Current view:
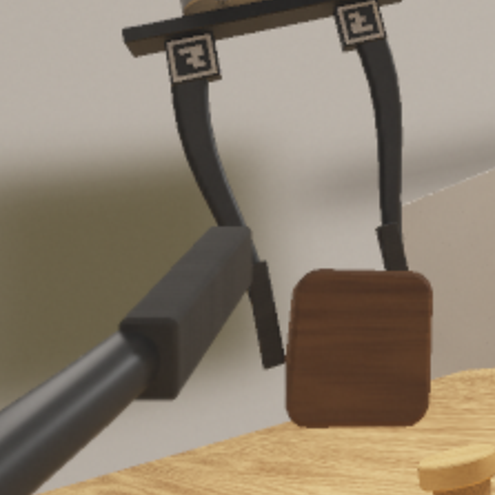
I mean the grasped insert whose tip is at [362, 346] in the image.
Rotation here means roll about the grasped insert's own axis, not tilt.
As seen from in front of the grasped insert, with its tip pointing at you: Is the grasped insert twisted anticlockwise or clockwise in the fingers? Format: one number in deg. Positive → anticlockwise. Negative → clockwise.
-18
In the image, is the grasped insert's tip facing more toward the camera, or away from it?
Toward
